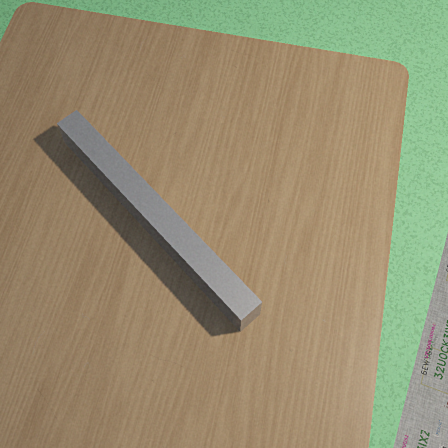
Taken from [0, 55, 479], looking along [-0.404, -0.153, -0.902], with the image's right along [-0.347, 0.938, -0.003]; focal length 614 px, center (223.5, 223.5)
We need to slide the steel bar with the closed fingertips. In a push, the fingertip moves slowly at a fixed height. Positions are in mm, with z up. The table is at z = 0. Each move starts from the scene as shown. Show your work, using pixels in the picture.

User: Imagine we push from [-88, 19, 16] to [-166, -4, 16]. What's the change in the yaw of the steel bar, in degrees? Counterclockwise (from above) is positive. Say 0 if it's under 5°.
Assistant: Center of mass: [154, 214]
Path: [222, 377] to [229, 276]
Looking along the push, its line passes 67 mm right of the center of mass.
Pushing on the right turns it counterclockwise.
Answer: 15

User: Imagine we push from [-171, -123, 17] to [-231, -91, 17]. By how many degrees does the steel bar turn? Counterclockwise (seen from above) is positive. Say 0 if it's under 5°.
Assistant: Center of mass: [154, 214]
Path: [97, 224] to [160, 176]
Looking along the push, its line passes 25 mm left of the center of mass.
Pushing on the left turns it clockwise.
Answer: -28
